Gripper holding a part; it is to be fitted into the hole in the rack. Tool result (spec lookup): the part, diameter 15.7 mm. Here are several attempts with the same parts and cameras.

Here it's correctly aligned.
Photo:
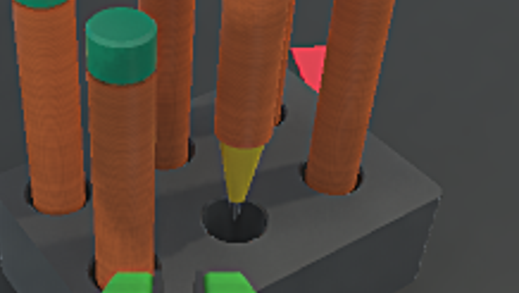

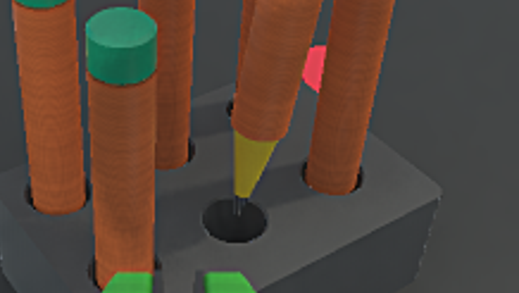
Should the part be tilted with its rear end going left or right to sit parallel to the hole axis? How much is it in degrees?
Left, 6 deg
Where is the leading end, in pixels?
[237, 213]
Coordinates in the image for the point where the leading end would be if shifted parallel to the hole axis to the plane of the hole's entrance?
[237, 214]

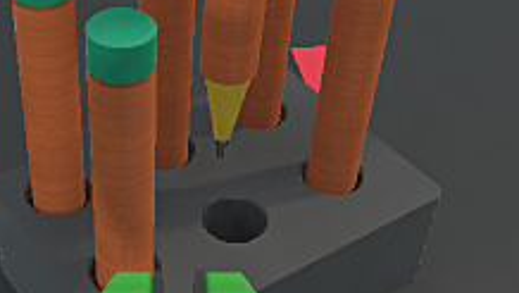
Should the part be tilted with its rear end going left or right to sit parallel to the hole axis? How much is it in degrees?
Left, 1 deg
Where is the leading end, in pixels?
[220, 157]
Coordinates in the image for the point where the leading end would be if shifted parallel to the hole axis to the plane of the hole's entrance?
[218, 183]

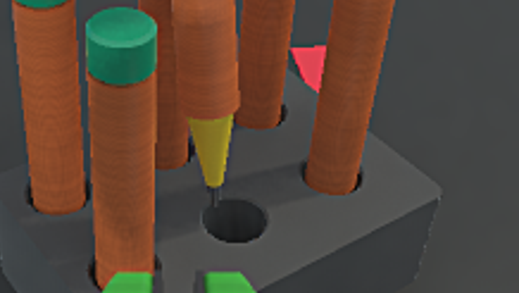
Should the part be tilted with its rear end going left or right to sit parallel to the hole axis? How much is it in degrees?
Right, 7 deg
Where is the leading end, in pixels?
[215, 205]
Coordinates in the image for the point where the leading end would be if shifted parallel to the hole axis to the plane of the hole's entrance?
[214, 225]
